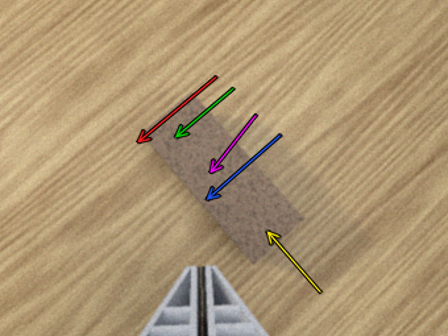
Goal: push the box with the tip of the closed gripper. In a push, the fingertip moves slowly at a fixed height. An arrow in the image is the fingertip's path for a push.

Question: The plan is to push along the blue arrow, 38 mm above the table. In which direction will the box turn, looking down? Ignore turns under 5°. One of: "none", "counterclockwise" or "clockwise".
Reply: clockwise
